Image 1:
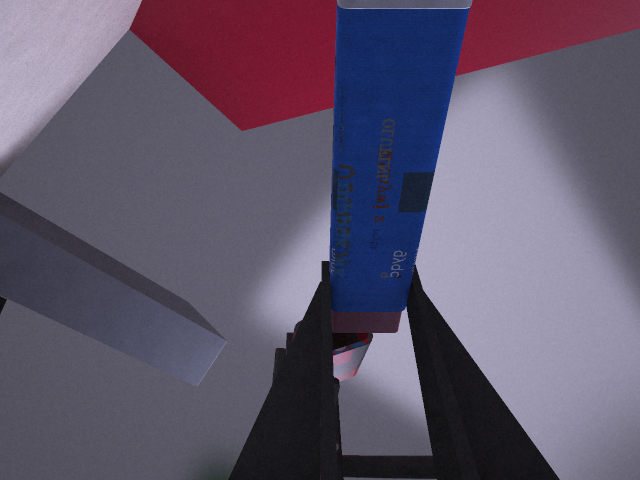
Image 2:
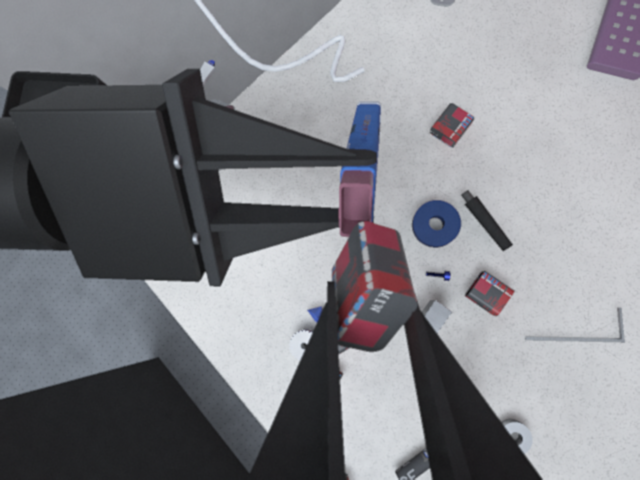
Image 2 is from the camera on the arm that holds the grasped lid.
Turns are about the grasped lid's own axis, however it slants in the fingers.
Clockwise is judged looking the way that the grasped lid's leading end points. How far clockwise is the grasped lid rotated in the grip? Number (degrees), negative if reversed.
+20

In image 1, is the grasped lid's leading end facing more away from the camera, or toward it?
toward

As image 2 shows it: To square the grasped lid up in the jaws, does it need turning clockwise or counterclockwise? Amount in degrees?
20° counterclockwise
